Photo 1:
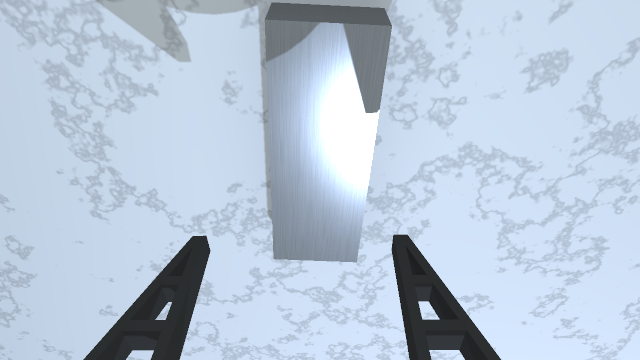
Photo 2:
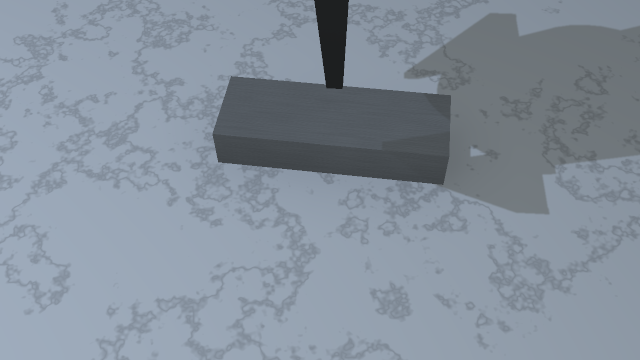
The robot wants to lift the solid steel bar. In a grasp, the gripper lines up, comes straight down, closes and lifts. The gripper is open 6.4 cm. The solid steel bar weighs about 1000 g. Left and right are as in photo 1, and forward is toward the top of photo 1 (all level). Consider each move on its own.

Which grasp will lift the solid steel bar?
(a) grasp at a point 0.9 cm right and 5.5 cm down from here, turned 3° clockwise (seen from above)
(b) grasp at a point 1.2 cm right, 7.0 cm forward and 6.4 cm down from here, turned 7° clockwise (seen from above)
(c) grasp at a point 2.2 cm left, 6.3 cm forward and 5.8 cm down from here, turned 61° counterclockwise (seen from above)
(a)

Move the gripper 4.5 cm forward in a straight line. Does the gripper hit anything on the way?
No.

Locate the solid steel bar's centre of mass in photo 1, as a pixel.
(320, 152)
